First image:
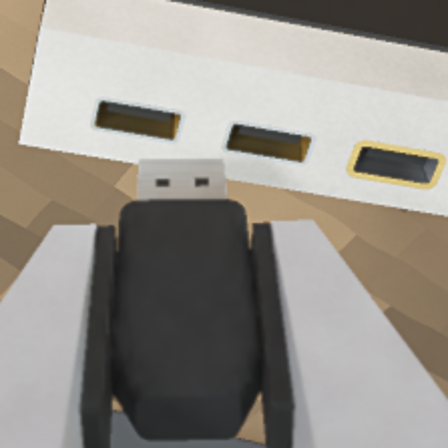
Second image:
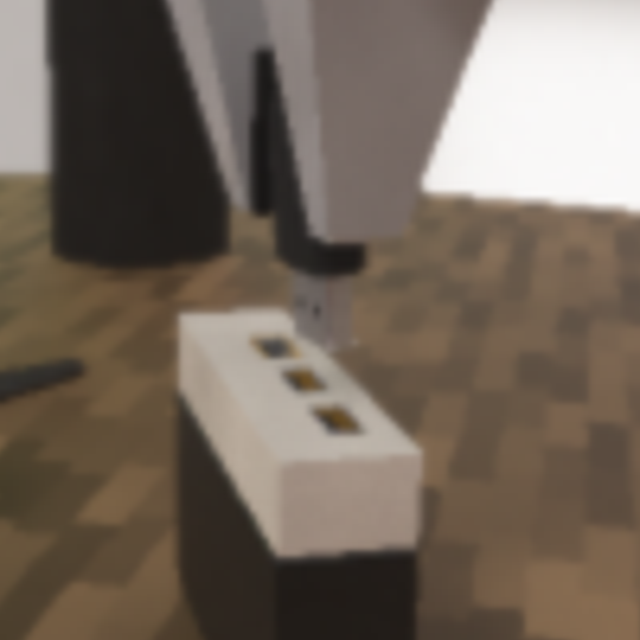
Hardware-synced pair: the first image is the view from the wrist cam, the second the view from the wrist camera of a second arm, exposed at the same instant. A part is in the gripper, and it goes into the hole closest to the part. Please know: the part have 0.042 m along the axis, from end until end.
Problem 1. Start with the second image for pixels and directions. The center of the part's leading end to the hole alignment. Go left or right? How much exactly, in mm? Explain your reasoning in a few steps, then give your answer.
Leading end at (323, 340), hole at (336, 419)
Gap along the axis ≈ 10.8 mm
Pushed straight in, it lands at (321, 406)
Its miss has a component of 16.0 px left
Scale that way ≈ 6.43 px/mm
Offset = 16.0 / 6.43 = 2.5 mm
Answer: right, 2.5 mm

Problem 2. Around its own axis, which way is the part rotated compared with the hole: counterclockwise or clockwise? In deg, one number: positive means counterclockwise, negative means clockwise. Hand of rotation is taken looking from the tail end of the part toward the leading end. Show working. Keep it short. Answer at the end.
Across its leading end, its midline runs from (310, 343) to (335, 338)
Matched to the hole, that would run from (309, 342) to (337, 339)
So it's rolled about 13° counterclockwise
Answer: +13

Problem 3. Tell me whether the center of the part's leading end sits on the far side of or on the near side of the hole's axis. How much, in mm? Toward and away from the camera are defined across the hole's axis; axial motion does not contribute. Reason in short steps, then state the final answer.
The second image: leading end at (323, 340), hole at (336, 419)
The first image: leading end at (181, 170), hole at (137, 120)
Let g be the gap along the axis, d the offset away from the second image's camera, and s the offset to the right in the second image
s ≈ -2.5 mm
In the second image it looks 12.2 mm out along the axis: 0.95 g + 0.32 d = 12.2
In the first image it looks 6.5 mm across the axis (right is positive): 0.9 d - 0.43 s = 6.5
Solving: g = 10.8 mm, d = 6.0 mm
Answer: far side, 6.0 mm

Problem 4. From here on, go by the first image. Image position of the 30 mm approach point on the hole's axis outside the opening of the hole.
(130, 268)

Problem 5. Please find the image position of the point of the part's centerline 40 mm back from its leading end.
(187, 403)

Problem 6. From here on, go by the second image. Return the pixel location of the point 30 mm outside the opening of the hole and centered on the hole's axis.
(342, 227)

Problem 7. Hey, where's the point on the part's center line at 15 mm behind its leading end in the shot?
(319, 246)

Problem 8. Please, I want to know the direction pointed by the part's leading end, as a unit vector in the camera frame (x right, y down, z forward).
[0.05, 0.89, 0.44]

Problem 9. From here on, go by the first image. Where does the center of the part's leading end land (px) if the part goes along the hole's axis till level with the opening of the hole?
(180, 123)
